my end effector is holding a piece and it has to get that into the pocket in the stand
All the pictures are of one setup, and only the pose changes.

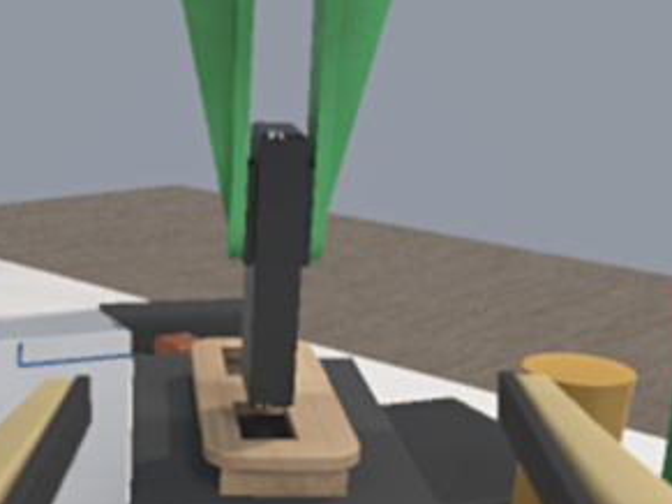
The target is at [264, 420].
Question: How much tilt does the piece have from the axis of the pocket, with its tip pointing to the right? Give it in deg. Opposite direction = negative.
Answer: 0.0
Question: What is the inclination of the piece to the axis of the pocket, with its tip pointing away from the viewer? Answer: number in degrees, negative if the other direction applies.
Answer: 0.0
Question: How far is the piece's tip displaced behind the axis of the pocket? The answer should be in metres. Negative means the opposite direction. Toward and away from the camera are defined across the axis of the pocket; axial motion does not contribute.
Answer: 0.000
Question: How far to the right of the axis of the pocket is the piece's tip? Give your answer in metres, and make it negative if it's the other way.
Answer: 0.000
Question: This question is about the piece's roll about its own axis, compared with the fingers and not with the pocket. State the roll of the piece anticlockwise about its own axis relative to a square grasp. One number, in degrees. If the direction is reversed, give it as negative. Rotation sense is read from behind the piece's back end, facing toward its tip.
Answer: 0.0
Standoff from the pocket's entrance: 0.007 m

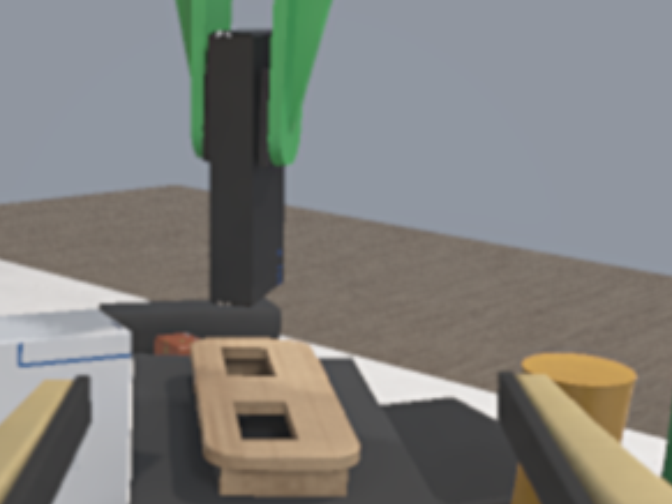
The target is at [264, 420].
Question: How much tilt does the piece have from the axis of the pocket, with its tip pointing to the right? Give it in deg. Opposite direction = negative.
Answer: 2.3
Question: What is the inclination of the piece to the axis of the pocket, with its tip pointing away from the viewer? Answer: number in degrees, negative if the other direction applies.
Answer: 0.3
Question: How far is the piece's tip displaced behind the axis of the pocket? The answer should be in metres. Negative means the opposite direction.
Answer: 0.010
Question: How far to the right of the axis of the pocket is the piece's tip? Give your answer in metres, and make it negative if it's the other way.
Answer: -0.005
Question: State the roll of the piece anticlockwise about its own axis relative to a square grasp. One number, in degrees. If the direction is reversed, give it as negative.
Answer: 0.0
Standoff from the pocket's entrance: 0.028 m

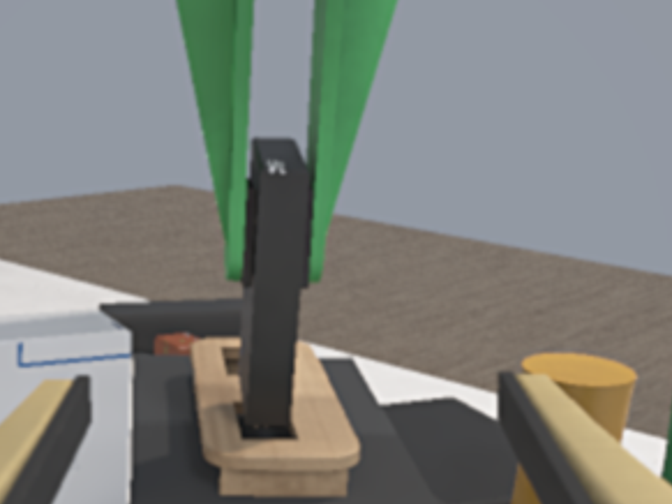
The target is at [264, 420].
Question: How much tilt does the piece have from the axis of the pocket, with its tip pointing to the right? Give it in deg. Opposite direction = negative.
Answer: -0.8
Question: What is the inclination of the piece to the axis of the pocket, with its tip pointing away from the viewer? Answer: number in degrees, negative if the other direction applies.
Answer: 9.2
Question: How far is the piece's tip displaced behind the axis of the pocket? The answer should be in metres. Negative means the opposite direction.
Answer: 0.002
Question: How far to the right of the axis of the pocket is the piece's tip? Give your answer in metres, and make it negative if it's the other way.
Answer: 0.000
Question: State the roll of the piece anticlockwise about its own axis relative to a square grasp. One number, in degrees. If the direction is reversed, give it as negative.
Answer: 0.0
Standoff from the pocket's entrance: 0.003 m

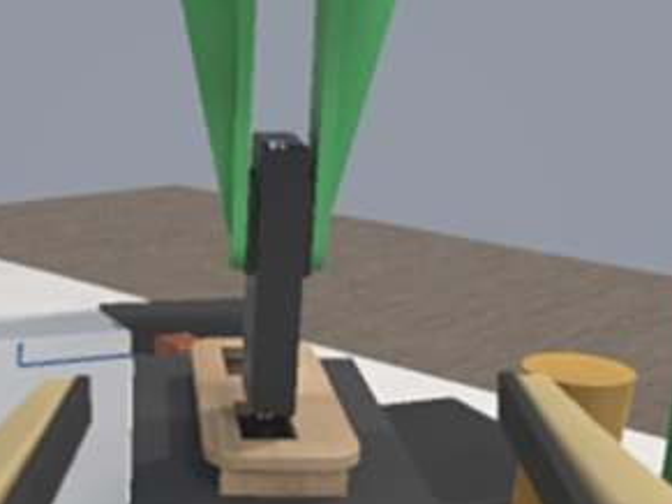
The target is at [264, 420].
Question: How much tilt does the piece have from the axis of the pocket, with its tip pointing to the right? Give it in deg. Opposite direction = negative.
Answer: 0.0
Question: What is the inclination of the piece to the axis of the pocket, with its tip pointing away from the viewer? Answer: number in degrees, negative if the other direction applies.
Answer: 0.2
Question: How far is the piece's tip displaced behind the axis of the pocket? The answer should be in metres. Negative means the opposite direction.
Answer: -0.001
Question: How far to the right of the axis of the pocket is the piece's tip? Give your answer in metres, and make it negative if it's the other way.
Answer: 0.000
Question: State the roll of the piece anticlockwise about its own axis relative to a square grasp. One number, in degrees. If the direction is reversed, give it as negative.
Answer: 0.0
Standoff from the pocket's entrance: 0.005 m

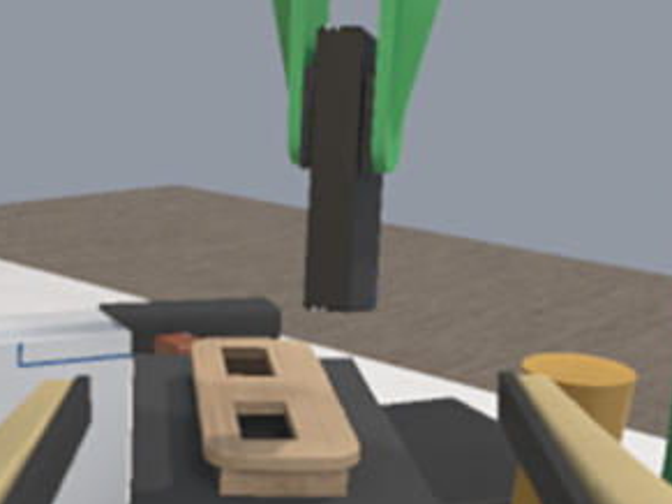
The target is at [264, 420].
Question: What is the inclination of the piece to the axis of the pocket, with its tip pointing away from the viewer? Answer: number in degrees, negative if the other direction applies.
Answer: -12.2
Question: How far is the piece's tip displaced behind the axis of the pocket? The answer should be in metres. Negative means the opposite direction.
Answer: -0.007
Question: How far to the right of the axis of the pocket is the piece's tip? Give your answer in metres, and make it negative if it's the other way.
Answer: 0.016
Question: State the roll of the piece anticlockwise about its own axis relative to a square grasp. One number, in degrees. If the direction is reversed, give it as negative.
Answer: -0.4
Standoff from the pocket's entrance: 0.029 m

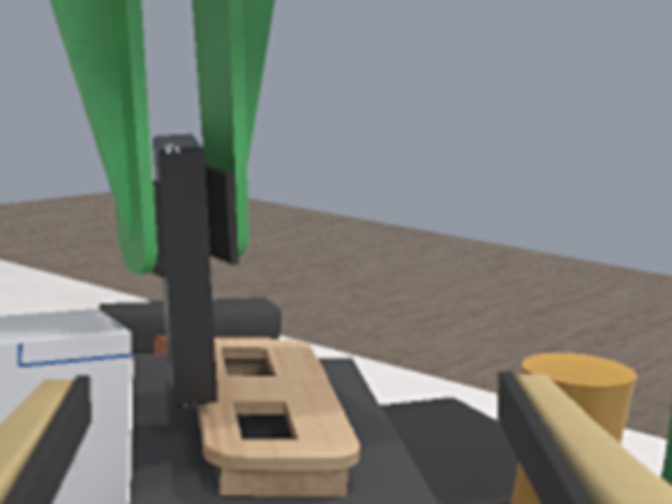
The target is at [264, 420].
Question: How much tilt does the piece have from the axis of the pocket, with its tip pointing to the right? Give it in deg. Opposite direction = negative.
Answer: 5.3
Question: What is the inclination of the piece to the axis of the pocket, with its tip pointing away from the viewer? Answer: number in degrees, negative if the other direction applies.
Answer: 1.5
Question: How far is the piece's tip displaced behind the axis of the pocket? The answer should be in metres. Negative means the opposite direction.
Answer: 0.016
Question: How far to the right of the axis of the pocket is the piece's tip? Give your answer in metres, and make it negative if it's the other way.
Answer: -0.018
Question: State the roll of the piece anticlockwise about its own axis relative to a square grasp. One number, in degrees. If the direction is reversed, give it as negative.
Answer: -20.3
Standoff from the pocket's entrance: 0.002 m

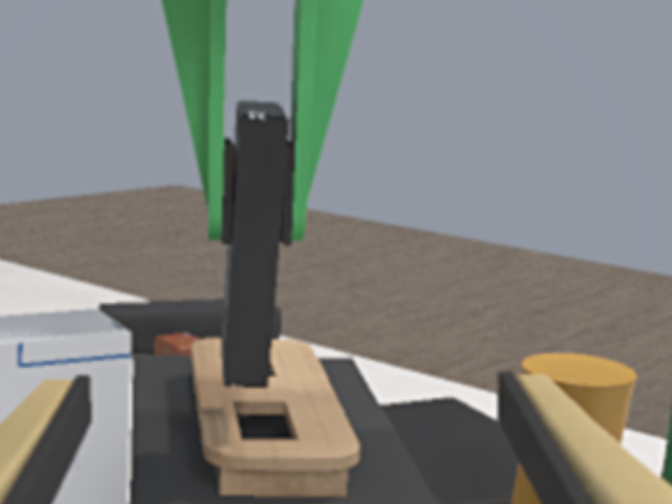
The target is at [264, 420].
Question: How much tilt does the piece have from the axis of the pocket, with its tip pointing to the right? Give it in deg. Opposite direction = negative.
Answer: -1.5
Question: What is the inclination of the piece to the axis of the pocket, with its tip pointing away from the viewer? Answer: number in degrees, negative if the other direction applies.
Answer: 2.1
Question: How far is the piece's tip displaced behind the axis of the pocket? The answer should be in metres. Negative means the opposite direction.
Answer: 0.001
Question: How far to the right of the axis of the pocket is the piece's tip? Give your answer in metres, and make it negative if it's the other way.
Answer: -0.006
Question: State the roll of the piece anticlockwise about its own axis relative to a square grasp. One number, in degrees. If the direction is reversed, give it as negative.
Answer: -0.1
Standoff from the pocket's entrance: 0.012 m

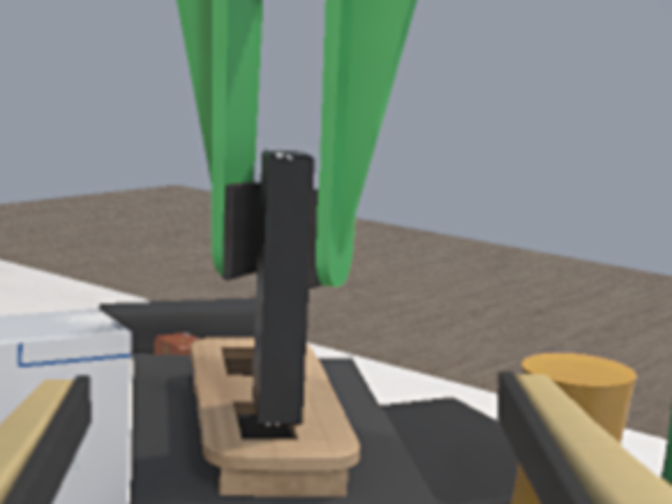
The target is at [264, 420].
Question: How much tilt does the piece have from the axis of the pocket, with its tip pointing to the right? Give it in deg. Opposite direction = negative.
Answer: 0.5
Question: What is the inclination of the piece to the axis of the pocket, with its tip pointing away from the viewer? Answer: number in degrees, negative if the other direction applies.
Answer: -4.8
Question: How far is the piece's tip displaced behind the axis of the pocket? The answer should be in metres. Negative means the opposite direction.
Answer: 0.002
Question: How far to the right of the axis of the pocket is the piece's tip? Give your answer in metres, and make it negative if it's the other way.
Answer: 0.003
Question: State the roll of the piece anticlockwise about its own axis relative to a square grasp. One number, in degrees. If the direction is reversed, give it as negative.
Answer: 26.8
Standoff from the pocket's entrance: 0.001 m
